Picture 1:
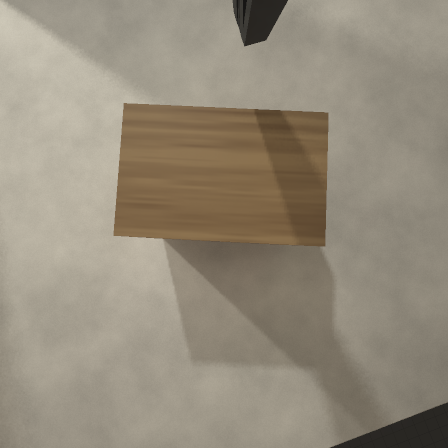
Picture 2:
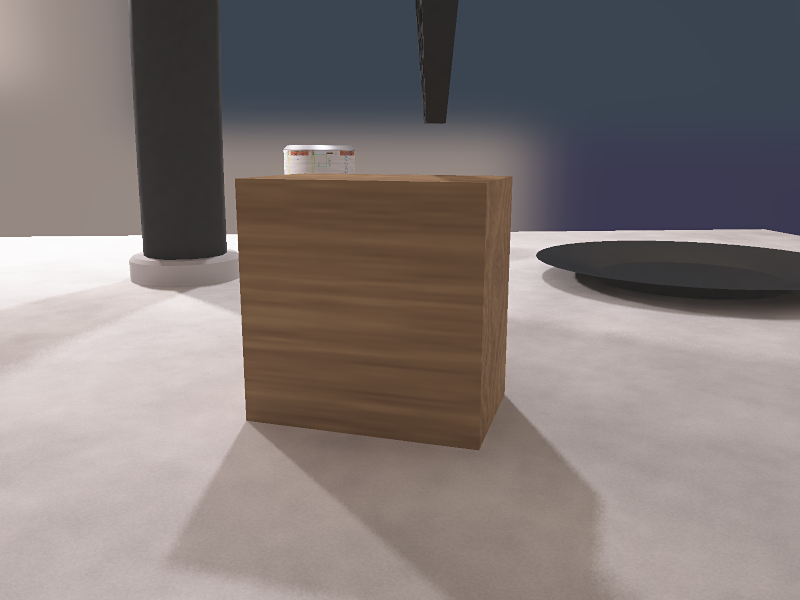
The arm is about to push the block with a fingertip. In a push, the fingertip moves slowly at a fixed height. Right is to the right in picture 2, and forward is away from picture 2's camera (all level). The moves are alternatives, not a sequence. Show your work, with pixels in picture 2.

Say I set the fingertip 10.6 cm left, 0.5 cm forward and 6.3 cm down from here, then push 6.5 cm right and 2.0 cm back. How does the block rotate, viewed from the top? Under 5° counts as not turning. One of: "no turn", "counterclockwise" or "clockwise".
Center of mass: (381, 296)
Path: (210, 258) to (344, 266)
Looking along the push, its line passes 2.5 cm left of the center of mass.
Pushing on the left turns it clockwise.
Answer: clockwise

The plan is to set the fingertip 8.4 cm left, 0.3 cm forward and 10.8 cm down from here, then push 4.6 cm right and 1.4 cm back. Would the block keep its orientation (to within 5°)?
Center of mass: (381, 296)
Path: (259, 351) to (350, 360)
Looking along the push, its line passes 3.0 cm left of the center of mass.
Pushing on the left turns it clockwise.
Answer: No

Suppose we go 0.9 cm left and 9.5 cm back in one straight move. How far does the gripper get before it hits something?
Path of the gripper's tip: (434, 123) to (421, 112)
Height above the table: 11.8 cm to 11.8 cm
Nothing is in the way.
Answer: All the way

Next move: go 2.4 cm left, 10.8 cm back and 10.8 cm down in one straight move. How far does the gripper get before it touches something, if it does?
Path of the gripper's tip: (434, 123) to (374, 444)
Height above the table: 11.8 cm to 1.0 cm
After 3.3 cm, a finger hits the block at (433, 176).
Answer: About 3.3 cm
